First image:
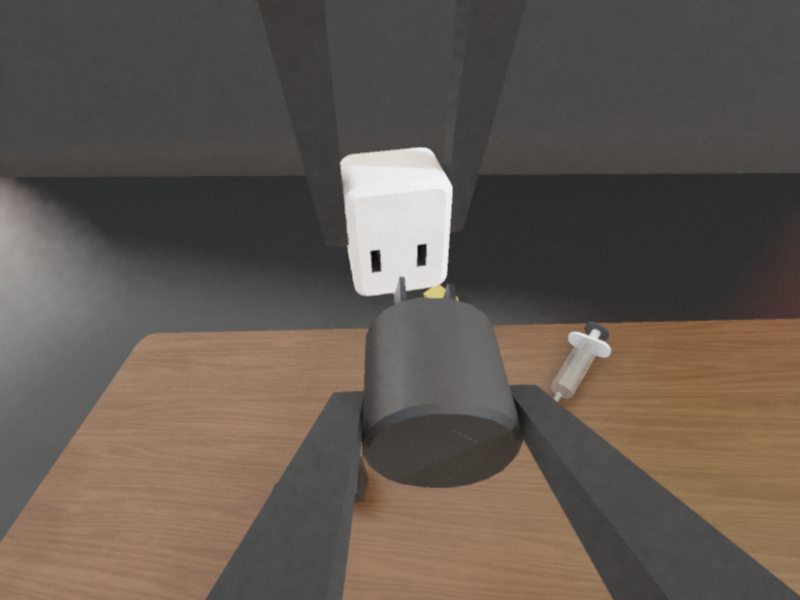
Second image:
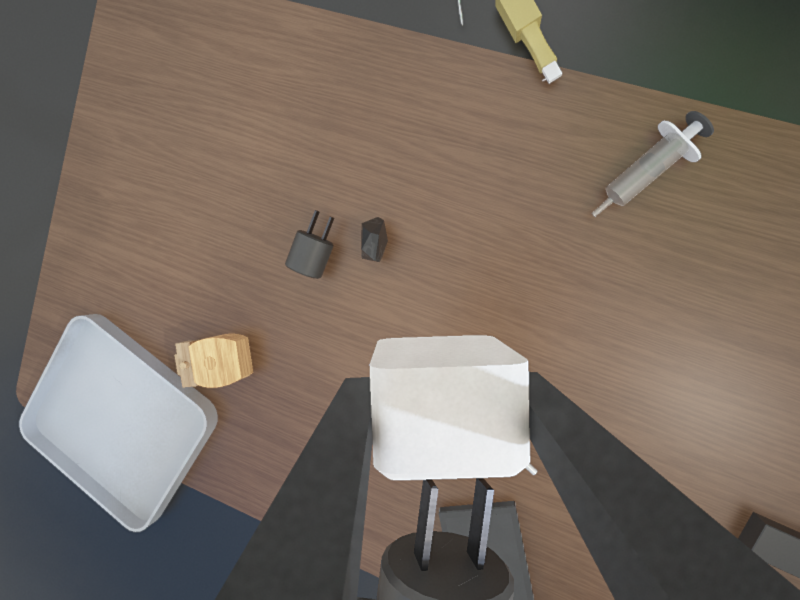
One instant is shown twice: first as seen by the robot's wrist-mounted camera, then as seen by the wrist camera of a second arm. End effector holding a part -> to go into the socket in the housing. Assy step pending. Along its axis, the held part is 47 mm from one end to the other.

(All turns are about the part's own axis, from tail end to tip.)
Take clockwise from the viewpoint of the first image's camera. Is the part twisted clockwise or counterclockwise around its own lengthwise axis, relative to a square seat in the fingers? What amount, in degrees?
Clockwise, 13°
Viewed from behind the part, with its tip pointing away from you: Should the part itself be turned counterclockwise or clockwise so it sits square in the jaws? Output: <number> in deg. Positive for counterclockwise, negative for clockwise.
13
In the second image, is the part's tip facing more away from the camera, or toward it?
Toward
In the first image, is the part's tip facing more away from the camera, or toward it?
Away
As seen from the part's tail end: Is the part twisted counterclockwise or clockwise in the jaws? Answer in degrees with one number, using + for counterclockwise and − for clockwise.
-13
